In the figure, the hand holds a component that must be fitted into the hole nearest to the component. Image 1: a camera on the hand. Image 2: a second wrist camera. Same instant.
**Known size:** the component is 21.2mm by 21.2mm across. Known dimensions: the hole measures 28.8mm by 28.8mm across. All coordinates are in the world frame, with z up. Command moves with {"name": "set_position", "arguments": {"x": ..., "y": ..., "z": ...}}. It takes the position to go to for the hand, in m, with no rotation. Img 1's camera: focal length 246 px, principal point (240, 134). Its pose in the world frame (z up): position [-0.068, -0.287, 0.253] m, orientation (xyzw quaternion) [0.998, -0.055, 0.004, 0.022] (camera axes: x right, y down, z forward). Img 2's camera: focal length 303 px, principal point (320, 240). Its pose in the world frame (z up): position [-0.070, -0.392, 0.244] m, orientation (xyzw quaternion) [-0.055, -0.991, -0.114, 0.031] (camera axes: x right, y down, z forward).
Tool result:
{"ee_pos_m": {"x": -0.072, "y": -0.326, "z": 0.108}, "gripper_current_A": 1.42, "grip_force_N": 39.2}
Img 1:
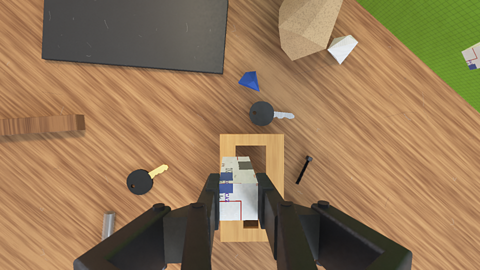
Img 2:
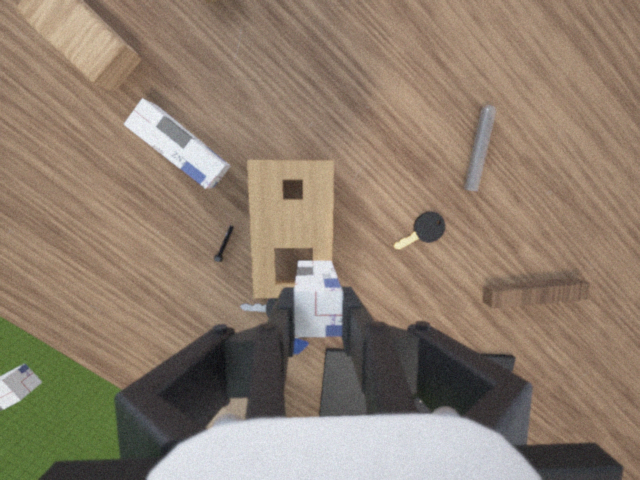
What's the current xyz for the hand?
{"x": -0.072, "y": -0.326, "z": 0.108}
